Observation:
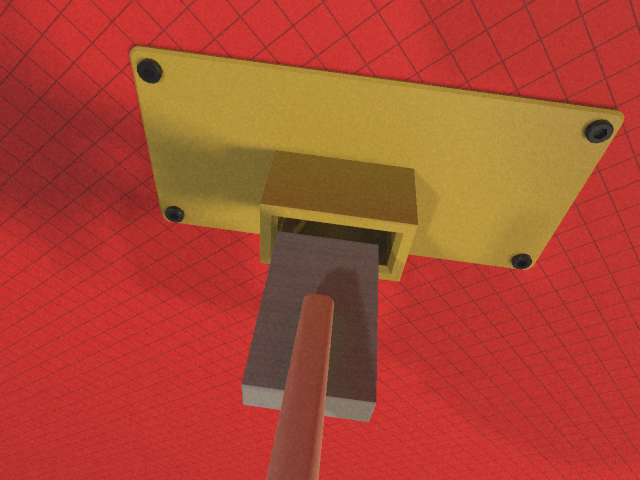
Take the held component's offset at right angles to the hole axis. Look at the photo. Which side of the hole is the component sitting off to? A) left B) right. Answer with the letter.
A
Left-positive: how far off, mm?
1.9 mm
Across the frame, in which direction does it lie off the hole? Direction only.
left
